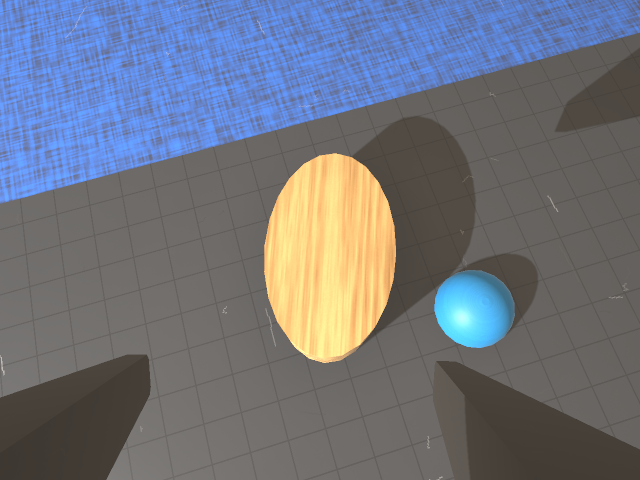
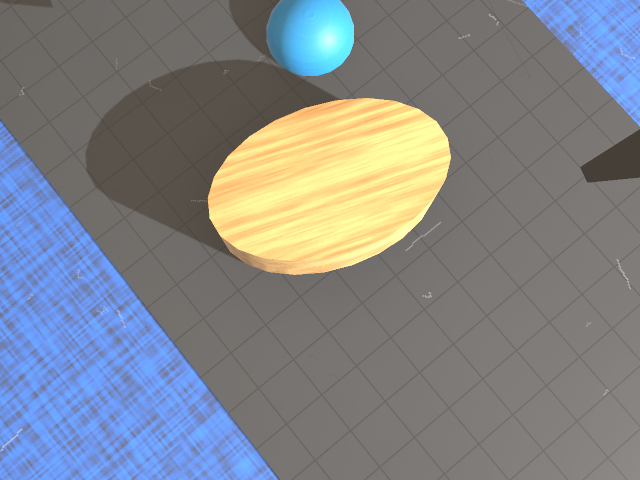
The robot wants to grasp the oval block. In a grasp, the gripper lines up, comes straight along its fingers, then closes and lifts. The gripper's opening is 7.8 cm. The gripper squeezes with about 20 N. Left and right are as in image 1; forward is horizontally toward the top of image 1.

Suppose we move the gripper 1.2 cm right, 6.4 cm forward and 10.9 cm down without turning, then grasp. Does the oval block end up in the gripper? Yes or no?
Yes

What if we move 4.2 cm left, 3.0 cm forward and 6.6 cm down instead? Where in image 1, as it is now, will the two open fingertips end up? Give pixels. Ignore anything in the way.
[116, 306] and [296, 309]

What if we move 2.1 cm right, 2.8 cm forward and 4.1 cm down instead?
[253, 301] and [462, 305]

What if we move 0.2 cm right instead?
[158, 373] and [442, 379]

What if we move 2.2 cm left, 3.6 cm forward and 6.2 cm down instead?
[159, 291] and [342, 294]
